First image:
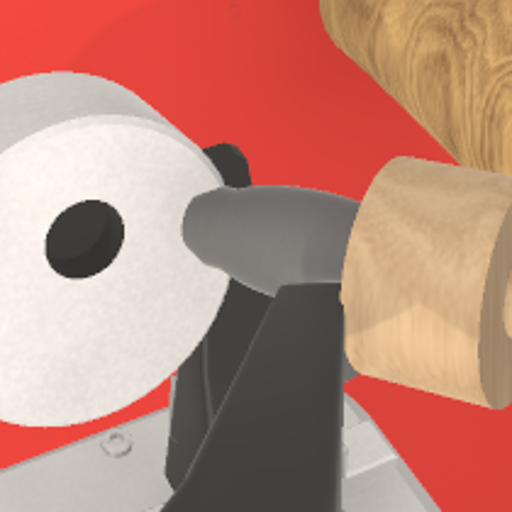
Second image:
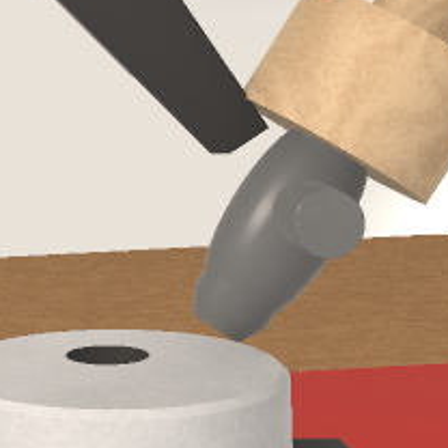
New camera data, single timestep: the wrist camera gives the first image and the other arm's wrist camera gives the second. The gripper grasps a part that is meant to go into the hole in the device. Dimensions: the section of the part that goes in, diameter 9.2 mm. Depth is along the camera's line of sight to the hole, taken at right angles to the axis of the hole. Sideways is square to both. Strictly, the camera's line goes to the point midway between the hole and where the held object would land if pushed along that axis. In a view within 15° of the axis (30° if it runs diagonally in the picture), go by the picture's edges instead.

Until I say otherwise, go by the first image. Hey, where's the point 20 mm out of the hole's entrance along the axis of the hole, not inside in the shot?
x=156, y=321

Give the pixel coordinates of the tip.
x=196, y=221

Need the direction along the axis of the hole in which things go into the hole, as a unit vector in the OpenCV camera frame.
[-0.46, -0.23, 0.86]

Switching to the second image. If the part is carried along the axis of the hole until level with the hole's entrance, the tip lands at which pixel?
x=217, y=352

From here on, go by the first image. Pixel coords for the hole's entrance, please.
x=85, y=239

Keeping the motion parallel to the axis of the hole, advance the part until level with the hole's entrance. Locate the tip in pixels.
x=185, y=211

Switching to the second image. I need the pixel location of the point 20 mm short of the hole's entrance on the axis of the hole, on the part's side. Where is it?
x=100, y=184

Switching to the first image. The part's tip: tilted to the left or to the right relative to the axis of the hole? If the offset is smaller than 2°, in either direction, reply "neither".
Left

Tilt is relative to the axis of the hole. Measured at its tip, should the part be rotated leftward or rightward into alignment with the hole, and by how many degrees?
Rightward, 27°

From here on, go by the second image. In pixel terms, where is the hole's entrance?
x=107, y=354

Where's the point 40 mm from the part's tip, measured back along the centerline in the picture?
x=407, y=28

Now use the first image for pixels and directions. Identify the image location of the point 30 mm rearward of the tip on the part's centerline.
x=438, y=275

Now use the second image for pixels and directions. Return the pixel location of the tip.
x=216, y=327

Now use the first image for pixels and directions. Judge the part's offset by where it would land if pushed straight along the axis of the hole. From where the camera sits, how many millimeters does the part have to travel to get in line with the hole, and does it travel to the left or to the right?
10.4 mm, to the left

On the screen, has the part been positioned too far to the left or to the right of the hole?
It has been positioned too far to the right.
